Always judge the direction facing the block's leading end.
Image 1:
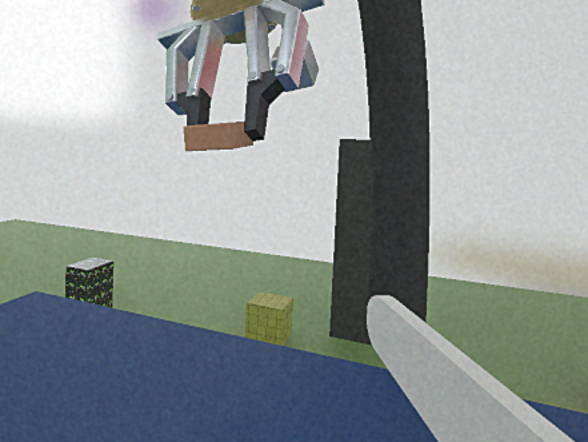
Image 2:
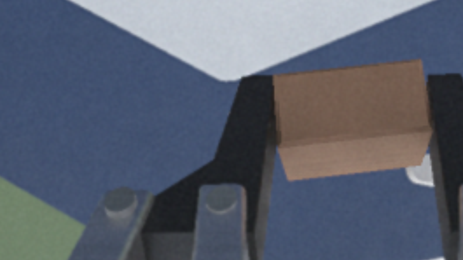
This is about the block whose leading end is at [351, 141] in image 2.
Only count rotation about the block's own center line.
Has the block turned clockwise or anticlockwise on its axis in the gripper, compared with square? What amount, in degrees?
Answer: 6° clockwise

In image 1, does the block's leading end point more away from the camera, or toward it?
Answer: Toward
